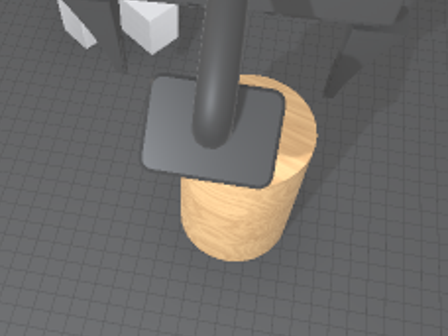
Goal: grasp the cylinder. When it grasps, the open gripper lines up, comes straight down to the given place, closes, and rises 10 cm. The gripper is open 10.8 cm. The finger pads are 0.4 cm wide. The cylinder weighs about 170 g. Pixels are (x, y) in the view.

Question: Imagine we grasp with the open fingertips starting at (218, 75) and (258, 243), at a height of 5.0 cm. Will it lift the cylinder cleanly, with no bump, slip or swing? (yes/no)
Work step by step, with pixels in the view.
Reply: Way in: clear.
The fingers overlap it by 3.9 cm from their tips.
Width at the pads: 6.3 cm
Once gripped, the pads press on it head-on.
Weight: about 170 g
Center of mass: (239, 175), 0.3 cm horizontally from the middle of where it's gripped
The pads can hold that.
Answer: yes
